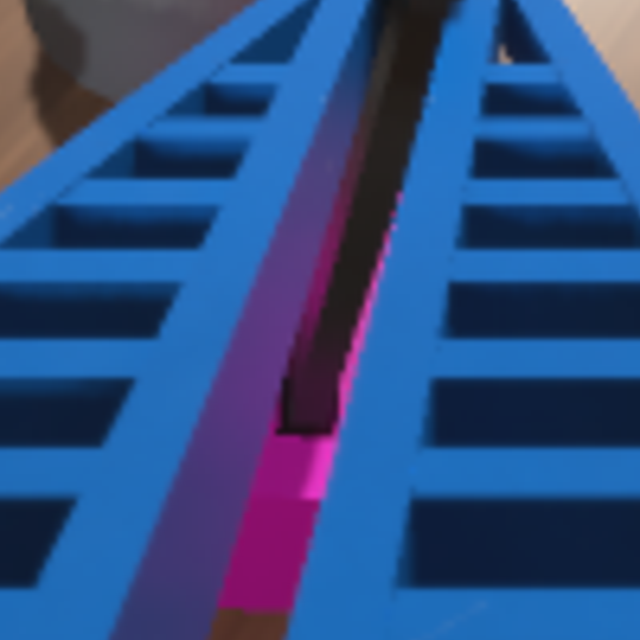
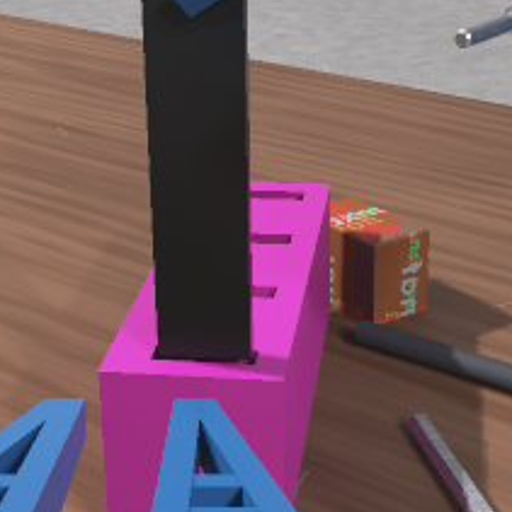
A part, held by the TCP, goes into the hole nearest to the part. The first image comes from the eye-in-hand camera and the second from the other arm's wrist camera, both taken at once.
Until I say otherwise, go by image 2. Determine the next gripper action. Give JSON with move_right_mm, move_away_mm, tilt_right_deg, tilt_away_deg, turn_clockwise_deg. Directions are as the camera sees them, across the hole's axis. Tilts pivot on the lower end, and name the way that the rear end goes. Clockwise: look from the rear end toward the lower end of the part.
{"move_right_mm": -0.1, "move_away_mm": 0.1, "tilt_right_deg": 0, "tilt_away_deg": 0, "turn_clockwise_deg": 0}

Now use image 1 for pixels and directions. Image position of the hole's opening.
[314, 340]

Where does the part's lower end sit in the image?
[312, 341]

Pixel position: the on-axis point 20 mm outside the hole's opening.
[339, 247]

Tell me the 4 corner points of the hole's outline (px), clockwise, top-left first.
[292, 246], [349, 251], [336, 438], [276, 435]

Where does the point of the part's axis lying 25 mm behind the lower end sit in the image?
[347, 222]

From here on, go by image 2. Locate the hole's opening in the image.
[205, 354]

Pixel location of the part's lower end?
[205, 354]

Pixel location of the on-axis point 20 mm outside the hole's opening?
[201, 247]

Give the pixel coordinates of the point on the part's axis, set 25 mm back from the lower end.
[201, 218]

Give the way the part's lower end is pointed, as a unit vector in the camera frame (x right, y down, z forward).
[0.02, 0.94, 0.35]

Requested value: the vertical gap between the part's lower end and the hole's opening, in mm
0.2

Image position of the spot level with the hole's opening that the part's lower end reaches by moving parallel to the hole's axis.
[205, 354]

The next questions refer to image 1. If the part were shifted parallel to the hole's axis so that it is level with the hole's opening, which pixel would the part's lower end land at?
[312, 341]
